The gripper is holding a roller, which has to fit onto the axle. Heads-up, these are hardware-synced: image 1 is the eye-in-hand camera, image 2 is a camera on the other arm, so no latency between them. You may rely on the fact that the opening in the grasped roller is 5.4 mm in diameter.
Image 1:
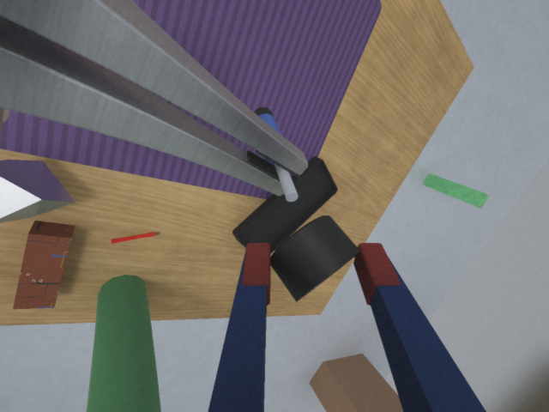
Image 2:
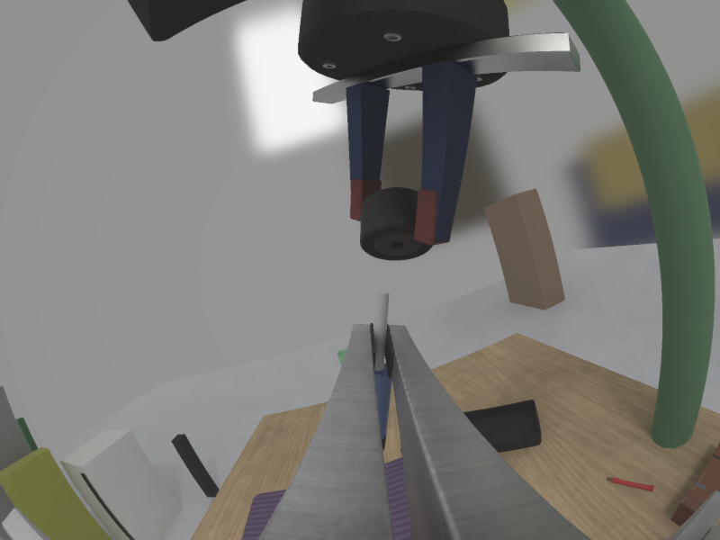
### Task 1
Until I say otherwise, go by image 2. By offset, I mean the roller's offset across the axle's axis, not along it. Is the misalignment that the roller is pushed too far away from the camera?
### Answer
Yes
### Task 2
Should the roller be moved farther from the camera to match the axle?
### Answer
No
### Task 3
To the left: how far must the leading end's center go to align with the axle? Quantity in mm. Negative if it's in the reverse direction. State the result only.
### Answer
4.4
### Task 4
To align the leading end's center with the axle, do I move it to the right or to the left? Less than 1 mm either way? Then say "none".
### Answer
left
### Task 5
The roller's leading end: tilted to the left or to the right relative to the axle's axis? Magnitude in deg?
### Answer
4° right
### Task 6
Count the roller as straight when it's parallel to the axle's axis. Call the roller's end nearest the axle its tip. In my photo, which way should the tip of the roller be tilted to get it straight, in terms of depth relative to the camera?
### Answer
Away from the camera
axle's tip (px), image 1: [292, 197]
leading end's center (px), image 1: [299, 239]
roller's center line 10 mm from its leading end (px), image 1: [317, 261]
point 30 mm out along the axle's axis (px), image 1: [315, 259]
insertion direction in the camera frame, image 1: [-0.19, -0.67, 0.72]
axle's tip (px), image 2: [382, 292]
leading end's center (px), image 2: [397, 245]
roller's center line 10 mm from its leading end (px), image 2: [396, 222]
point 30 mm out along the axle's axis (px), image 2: [386, 209]
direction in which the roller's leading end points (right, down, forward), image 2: [-0.02, 0.92, -0.40]
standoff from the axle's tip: 17.3 mm
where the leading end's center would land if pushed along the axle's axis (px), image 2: [394, 292]
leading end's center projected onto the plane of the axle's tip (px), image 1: [288, 206]
